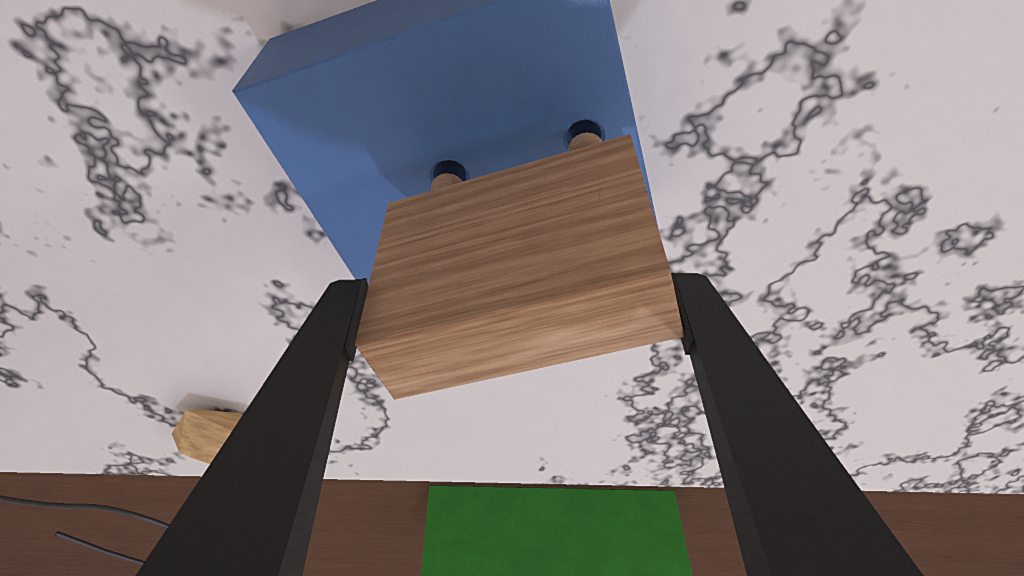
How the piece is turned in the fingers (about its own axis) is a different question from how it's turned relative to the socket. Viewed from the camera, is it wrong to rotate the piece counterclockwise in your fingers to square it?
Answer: Yes
